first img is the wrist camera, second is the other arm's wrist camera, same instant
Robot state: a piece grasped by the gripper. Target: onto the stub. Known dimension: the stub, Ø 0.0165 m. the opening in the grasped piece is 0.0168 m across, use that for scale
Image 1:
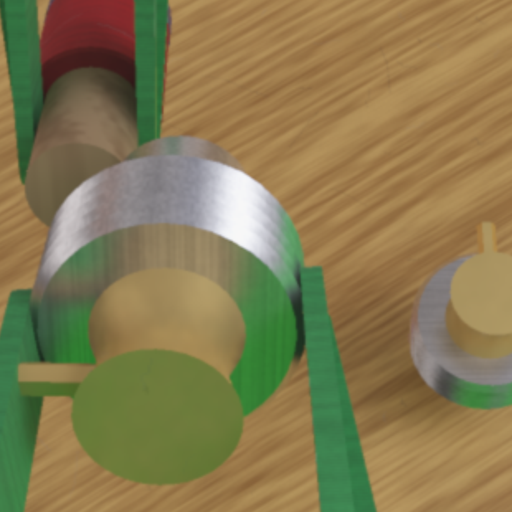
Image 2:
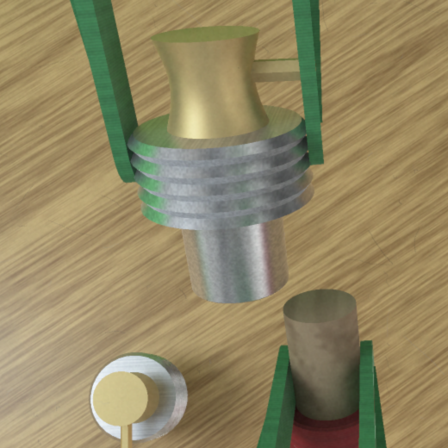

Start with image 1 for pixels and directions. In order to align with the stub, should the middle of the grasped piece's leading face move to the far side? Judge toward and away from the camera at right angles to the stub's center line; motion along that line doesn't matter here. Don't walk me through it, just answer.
Yes
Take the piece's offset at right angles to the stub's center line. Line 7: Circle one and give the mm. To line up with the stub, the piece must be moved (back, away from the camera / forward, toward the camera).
Back, away from the camera, 6 mm
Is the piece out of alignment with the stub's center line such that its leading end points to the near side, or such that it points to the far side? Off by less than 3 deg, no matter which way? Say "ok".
ok
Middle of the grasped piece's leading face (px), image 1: [181, 198]
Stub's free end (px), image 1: [79, 190]
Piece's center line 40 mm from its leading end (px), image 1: [163, 366]
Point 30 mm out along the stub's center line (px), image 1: [58, 307]
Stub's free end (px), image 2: [319, 305]
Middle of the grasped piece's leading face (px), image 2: [240, 281]
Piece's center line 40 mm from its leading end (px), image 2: [213, 89]
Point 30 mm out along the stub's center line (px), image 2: [305, 175]
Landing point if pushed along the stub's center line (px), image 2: [247, 318]
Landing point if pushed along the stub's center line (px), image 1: [183, 167]
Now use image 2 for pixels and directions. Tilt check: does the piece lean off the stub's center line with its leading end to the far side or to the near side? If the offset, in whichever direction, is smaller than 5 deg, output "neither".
neither
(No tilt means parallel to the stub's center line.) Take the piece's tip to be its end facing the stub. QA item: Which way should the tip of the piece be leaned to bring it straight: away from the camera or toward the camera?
The tip should be leaned 2° toward the camera.
